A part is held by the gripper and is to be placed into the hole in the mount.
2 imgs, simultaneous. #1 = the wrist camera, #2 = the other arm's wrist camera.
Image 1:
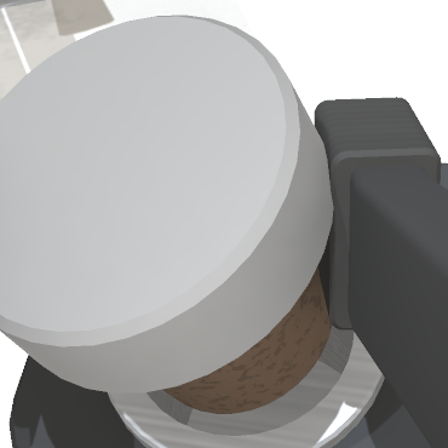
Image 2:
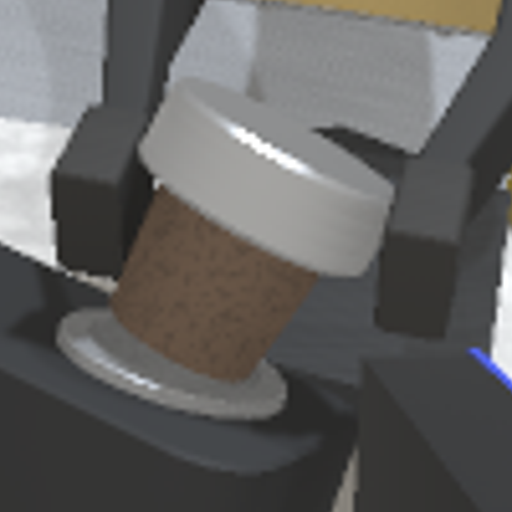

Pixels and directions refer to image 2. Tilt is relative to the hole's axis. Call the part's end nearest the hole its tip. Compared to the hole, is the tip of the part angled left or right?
Left.

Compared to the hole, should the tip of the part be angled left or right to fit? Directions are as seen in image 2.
Right.

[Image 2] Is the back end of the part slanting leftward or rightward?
It slants rightward.

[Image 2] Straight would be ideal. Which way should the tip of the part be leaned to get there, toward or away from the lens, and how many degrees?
Toward the lens, 2°
